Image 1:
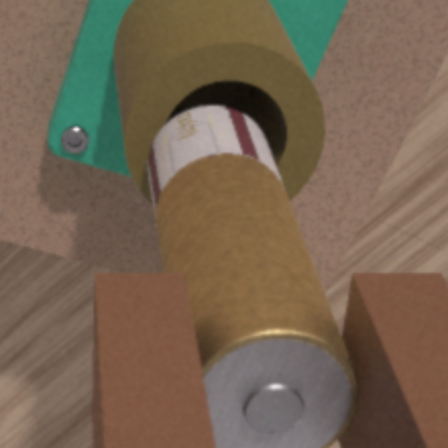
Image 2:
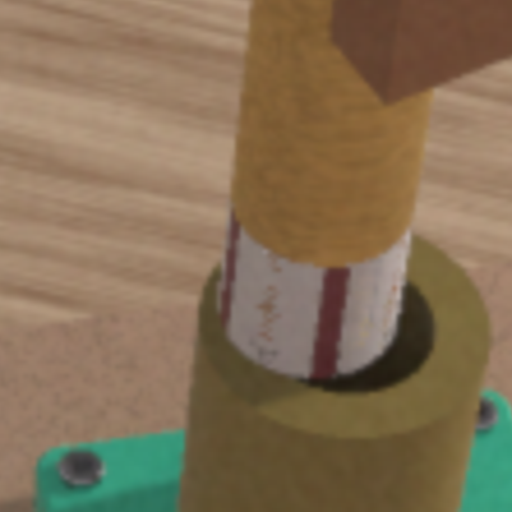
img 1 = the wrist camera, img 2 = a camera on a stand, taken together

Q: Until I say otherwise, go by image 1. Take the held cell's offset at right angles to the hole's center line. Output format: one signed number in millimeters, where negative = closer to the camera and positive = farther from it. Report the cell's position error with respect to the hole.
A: 2.5
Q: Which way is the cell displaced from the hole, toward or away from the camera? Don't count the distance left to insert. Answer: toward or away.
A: away
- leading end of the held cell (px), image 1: [207, 162]
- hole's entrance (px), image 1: [224, 139]
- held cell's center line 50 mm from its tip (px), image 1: [249, 316]
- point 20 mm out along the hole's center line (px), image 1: [240, 190]
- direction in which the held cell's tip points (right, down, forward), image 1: [0.00, -0.53, 0.85]
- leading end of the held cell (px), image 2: [307, 311]
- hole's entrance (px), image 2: [344, 324]
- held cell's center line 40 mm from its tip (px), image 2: [339, 70]
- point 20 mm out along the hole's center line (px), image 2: [361, 208]
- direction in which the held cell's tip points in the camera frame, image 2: [-0.05, 0.67, 0.74]
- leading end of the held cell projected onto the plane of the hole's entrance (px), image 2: [306, 318]
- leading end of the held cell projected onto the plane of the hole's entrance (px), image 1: [207, 159]
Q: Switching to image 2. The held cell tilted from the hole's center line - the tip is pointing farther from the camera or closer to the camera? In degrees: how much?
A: 0°
